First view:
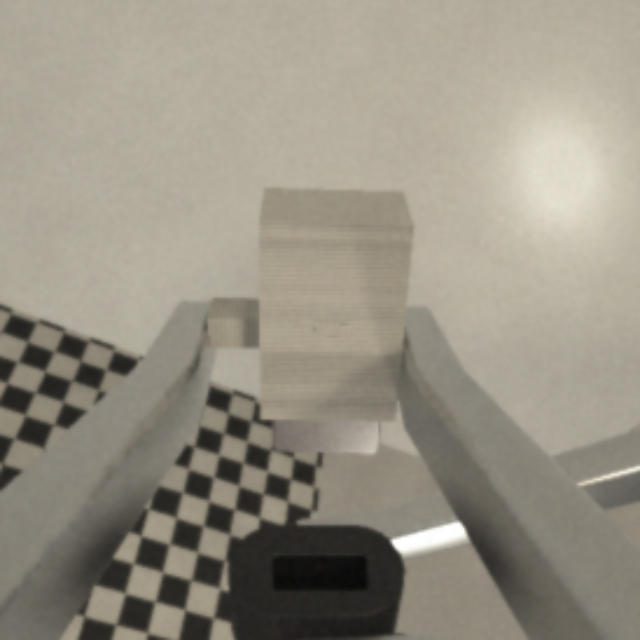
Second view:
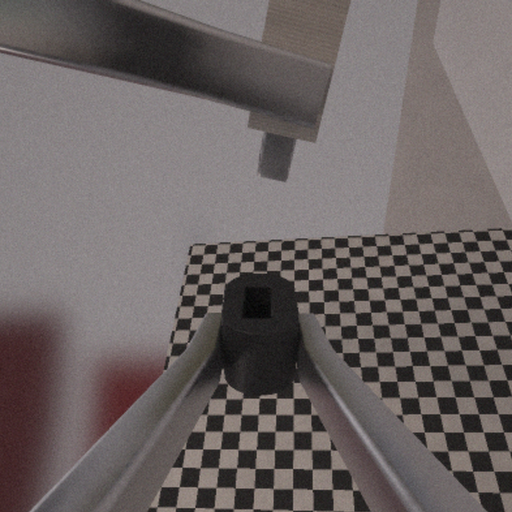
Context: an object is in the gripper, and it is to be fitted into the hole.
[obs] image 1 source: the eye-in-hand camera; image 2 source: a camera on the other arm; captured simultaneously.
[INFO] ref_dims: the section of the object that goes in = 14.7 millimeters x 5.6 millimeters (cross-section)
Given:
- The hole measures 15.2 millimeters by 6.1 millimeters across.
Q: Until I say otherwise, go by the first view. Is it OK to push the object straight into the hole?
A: Not yet. Tilt the object's back end 11° nearer to the camera, pivoting on its tip. Shift the object 0.0027 m nearer to the camera. Then slide it straight in.

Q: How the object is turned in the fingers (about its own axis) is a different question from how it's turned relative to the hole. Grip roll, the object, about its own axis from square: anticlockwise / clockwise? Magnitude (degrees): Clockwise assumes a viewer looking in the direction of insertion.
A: 0°
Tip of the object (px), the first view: [325, 440]
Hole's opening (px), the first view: [320, 571]
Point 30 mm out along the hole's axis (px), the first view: [328, 447]
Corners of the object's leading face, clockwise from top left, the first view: [276, 428], [373, 430], [376, 453], [275, 451]
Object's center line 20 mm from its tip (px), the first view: [330, 314]
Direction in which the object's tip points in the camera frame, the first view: [-0.04, 0.88, 0.47]
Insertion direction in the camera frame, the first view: [-0.04, 0.78, 0.63]
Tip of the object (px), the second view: [271, 171]
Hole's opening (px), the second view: [257, 300]
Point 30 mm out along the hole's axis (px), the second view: [257, 162]
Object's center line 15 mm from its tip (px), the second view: [289, 85]
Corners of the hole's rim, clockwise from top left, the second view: [244, 285], [269, 285], [271, 317], [242, 317]
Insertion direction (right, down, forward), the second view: [-0.01, 0.87, 0.50]
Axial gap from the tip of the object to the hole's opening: 0.0283 m
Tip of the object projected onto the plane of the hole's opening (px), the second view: [269, 300]
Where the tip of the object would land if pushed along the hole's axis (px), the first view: [318, 556]

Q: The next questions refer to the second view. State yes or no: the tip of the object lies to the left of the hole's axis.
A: No
